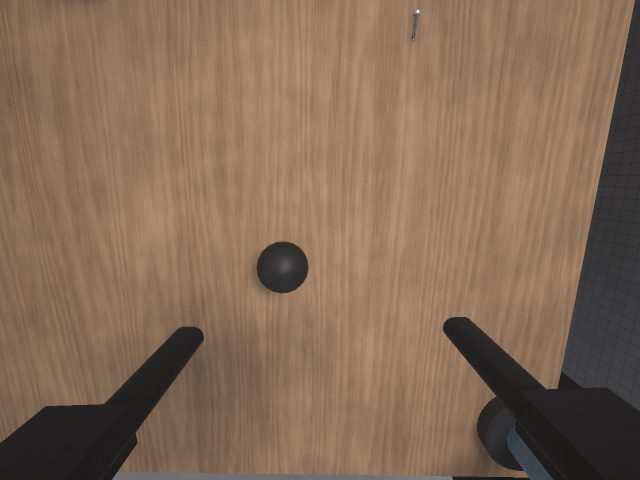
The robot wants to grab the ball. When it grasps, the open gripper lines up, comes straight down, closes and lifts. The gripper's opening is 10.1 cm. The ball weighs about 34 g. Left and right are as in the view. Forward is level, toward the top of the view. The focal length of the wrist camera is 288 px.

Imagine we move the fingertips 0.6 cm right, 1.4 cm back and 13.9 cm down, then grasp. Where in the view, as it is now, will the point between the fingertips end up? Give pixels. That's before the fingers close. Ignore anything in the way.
[327, 268]

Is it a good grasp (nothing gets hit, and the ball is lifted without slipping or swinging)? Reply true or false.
false
